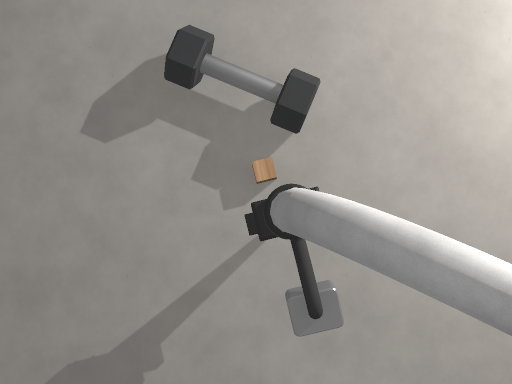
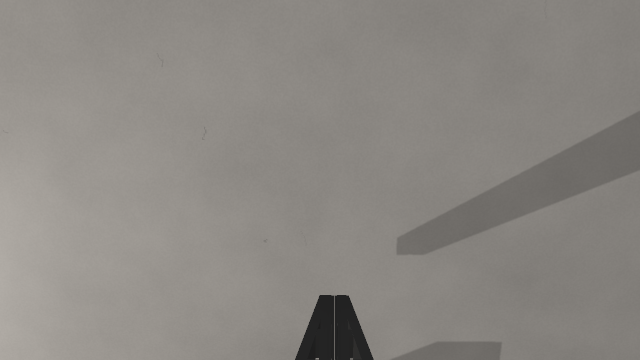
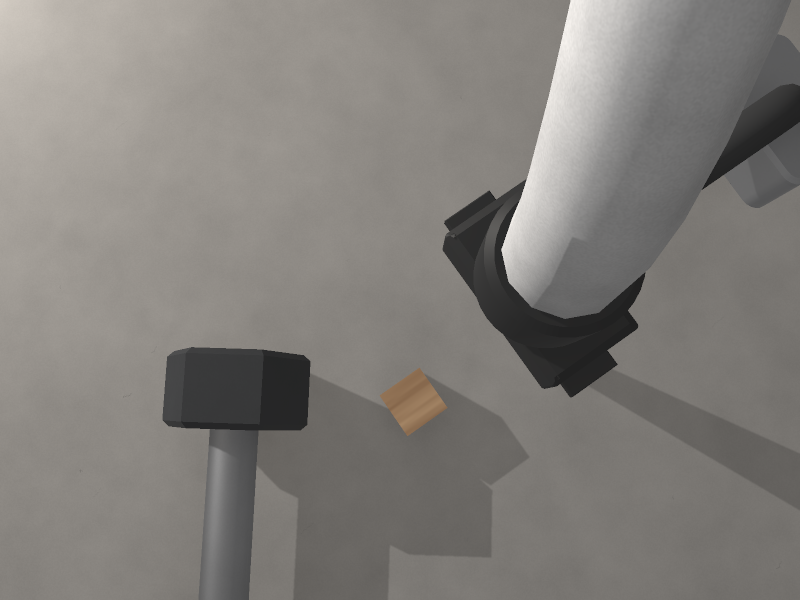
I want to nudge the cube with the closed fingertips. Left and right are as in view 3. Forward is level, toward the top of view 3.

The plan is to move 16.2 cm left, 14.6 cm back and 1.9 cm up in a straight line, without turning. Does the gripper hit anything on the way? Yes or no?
Yes
